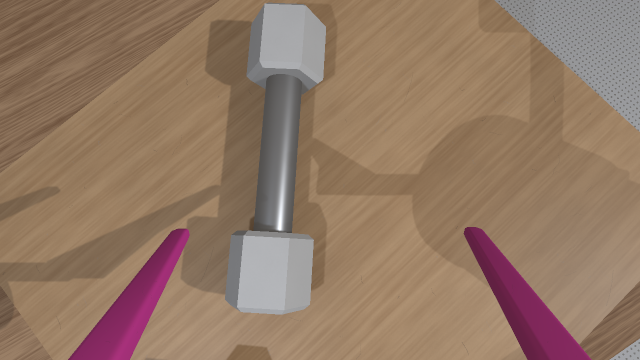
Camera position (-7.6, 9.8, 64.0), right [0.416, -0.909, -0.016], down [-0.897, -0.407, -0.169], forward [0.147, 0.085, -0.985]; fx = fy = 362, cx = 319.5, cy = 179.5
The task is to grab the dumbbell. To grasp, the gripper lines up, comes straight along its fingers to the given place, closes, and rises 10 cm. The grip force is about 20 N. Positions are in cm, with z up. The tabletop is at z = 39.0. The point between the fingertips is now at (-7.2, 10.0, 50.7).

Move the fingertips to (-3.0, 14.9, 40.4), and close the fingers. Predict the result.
It's held firmly, and lifts cleanly.
